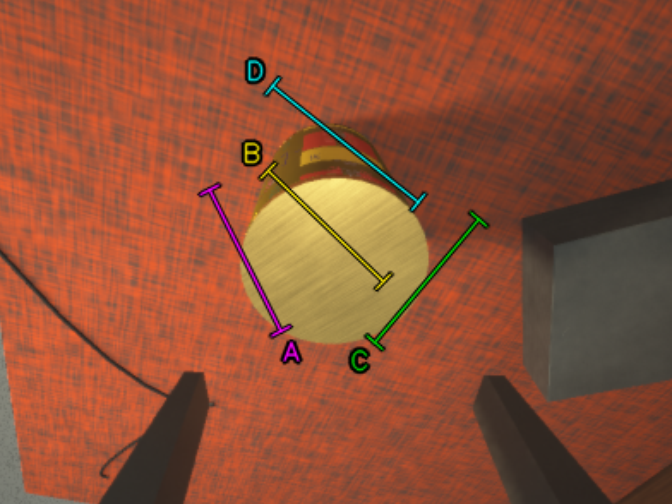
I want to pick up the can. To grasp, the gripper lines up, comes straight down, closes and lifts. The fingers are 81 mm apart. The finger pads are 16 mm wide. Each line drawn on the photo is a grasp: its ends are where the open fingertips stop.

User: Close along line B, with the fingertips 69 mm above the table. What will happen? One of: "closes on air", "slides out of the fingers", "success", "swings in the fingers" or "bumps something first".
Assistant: success
